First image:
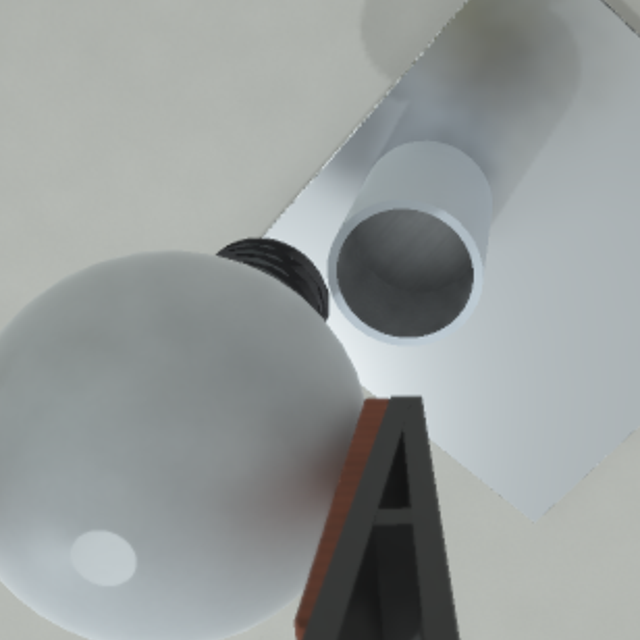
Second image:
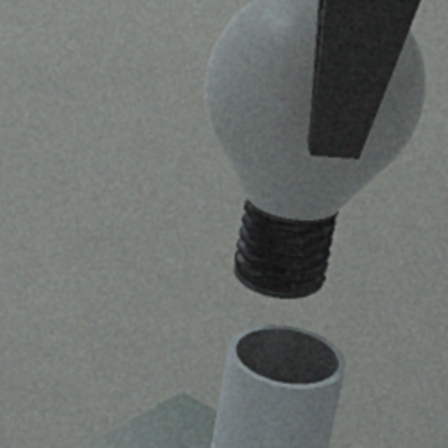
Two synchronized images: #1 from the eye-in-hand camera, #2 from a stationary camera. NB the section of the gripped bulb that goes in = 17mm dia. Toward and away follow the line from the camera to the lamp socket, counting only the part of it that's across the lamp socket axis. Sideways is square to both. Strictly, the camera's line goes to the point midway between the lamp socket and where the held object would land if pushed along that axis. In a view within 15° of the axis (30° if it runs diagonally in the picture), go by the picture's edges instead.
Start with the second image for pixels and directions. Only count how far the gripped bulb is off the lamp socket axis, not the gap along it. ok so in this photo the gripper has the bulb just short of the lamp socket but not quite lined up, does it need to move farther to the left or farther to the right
farther to the right
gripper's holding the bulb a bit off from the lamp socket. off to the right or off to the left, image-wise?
to the left
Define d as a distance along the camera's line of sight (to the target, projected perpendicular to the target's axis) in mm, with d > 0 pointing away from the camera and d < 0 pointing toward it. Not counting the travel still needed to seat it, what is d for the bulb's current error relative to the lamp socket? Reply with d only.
16.7
